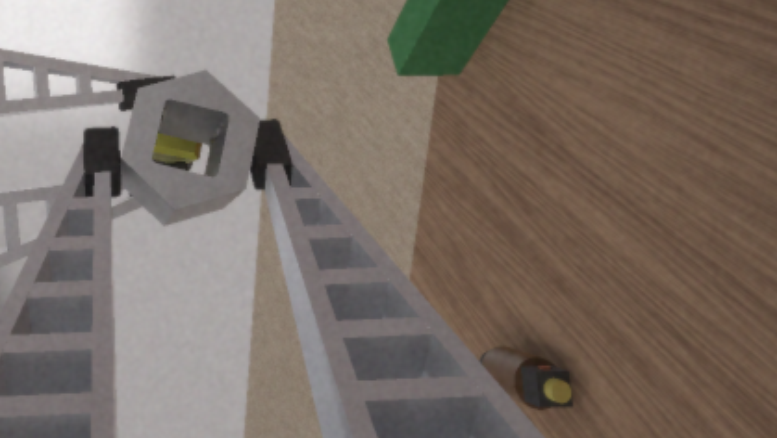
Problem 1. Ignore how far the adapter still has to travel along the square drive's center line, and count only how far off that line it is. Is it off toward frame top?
No
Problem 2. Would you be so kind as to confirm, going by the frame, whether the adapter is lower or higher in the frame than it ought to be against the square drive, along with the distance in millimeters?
Lower, 9.1 mm
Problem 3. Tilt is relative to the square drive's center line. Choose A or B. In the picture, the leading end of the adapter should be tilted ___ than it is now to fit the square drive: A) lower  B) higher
B
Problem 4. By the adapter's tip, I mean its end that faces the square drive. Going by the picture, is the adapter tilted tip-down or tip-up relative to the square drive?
tip-down
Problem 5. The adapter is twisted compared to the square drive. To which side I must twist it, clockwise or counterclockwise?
Counterclockwise
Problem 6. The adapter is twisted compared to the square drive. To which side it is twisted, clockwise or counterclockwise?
Clockwise
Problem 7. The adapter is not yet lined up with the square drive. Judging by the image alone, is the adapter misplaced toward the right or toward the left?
Toward the left
